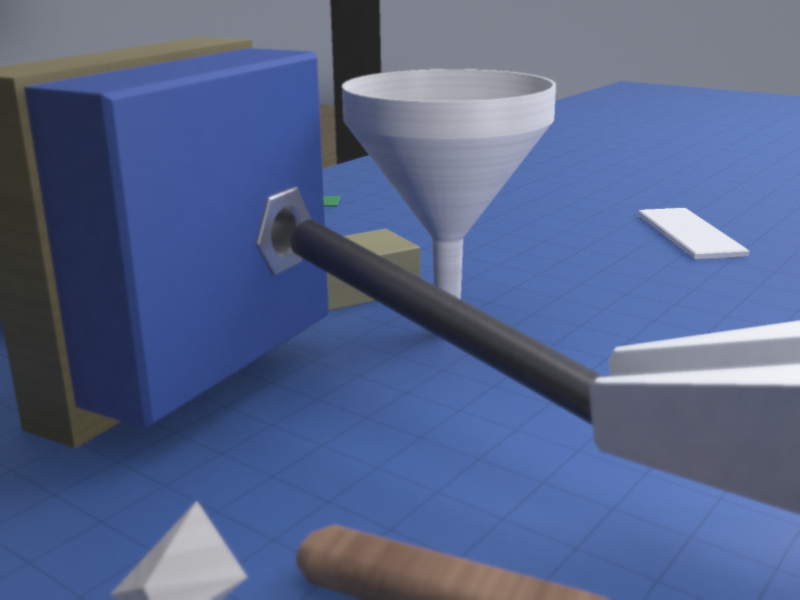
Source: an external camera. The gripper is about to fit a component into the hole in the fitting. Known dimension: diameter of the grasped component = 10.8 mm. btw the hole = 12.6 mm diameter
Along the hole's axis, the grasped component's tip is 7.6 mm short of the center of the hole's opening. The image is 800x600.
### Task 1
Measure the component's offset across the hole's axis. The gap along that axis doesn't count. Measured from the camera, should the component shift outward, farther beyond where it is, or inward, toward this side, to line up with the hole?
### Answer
Outward

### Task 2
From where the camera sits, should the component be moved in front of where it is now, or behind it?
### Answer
behind

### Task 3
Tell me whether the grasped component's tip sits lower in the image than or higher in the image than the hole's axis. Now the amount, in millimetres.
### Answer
0.8 mm lower

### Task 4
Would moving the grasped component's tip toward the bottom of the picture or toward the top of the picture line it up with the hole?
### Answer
up

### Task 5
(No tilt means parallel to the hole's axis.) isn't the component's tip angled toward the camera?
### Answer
no

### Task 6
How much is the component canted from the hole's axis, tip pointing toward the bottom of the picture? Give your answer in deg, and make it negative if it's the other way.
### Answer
-15.0

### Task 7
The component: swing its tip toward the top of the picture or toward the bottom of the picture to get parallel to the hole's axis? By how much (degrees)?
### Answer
15.0° down

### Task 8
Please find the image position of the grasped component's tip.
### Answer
(305, 237)

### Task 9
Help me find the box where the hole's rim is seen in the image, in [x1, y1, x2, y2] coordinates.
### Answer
[273, 209, 299, 253]

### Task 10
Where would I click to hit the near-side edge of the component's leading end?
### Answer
(292, 234)

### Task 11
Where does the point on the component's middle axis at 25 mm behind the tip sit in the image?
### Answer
(369, 273)

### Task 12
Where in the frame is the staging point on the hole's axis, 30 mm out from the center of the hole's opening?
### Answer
(378, 246)

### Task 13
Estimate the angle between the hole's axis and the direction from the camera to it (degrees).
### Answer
55.2

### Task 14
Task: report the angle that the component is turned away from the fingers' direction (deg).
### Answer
25.0

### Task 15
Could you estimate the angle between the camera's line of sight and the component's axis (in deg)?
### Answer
49.9

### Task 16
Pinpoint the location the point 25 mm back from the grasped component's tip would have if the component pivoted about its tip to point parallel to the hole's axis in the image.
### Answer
(383, 250)

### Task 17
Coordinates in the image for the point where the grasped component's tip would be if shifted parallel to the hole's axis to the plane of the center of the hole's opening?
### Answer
(282, 233)
